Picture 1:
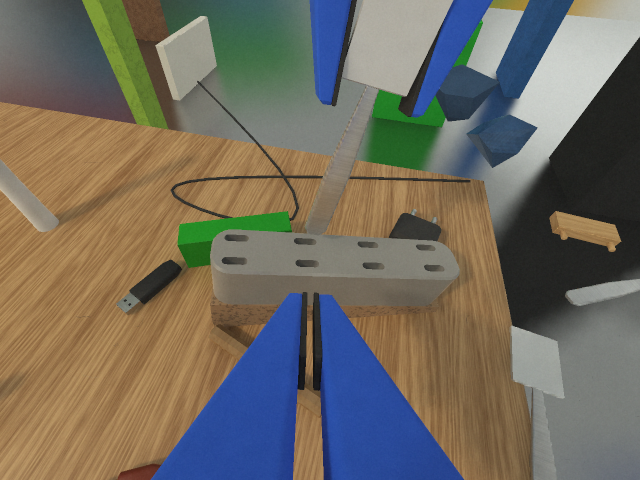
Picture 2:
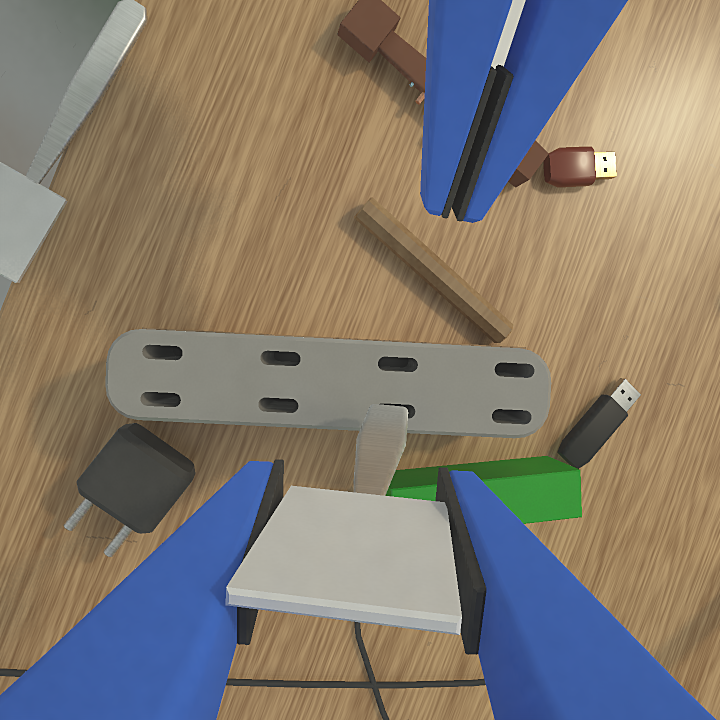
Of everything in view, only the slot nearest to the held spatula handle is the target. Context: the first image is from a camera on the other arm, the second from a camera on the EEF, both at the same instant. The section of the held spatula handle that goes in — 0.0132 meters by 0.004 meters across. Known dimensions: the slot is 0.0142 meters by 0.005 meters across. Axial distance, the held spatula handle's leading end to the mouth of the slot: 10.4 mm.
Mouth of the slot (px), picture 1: (305, 241)
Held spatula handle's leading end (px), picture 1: (313, 233)
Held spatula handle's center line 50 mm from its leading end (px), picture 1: (342, 160)
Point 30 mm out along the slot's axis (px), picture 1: (314, 207)
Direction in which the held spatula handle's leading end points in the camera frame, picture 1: [-0.28, 0.69, 0.66]
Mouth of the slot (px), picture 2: (395, 411)
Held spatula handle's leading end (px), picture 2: (388, 408)
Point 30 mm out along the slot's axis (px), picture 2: (402, 423)
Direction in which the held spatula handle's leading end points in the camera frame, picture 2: [0.10, -0.12, 0.99]
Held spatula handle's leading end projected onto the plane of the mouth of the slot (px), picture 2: (387, 405)
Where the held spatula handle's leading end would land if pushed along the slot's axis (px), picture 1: (310, 244)

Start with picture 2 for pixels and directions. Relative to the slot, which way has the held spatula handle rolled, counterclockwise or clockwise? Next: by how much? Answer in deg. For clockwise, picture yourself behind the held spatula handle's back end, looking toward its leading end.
Clockwise, 2°

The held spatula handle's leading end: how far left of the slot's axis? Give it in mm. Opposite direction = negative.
2.9

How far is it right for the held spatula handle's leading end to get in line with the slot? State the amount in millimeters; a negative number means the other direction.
2.9

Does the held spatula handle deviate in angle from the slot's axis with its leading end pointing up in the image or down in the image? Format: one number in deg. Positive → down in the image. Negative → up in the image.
-5

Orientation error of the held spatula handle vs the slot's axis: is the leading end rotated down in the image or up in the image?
Up

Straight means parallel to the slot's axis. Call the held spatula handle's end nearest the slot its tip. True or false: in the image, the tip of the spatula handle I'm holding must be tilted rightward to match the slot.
False

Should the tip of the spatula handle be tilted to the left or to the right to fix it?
The tip should be tilted to the left.

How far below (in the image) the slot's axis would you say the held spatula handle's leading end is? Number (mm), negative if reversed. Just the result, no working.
-2.1
